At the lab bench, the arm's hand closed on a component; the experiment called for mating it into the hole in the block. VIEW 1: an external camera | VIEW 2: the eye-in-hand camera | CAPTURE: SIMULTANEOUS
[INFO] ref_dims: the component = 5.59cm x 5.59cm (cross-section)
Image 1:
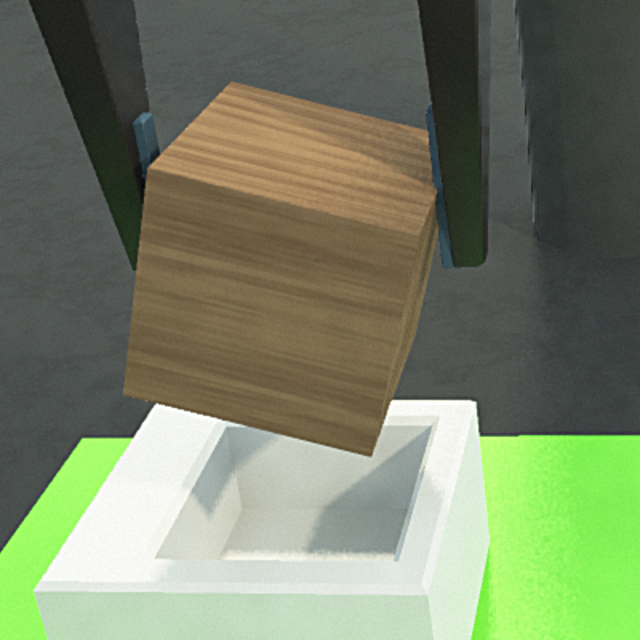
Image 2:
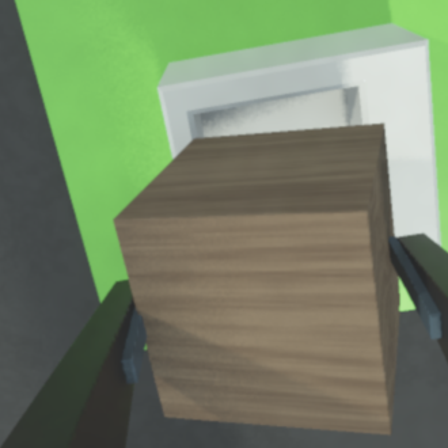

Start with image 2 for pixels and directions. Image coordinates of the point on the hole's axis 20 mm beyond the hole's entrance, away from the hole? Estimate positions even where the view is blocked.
(293, 201)
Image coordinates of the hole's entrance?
(287, 179)
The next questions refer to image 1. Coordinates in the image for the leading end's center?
(280, 363)
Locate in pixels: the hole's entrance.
(300, 482)
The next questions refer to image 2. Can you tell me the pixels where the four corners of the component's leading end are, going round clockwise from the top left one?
(194, 137), (384, 122), (400, 298), (226, 296)
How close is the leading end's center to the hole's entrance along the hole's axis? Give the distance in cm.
3.41 cm
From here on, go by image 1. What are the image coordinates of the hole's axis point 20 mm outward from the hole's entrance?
(289, 413)
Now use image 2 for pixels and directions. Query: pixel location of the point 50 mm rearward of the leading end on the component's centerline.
(257, 314)
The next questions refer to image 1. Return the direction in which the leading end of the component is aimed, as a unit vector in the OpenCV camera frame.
[-0.22, 0.87, 0.44]
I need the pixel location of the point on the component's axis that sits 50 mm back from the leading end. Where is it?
(313, 173)
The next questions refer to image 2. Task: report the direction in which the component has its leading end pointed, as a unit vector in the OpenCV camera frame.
[0.29, -0.38, 0.88]
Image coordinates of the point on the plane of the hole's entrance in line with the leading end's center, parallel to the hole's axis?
(287, 178)
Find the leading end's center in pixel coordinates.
(297, 218)
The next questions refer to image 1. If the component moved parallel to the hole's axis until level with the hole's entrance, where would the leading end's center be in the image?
(301, 482)
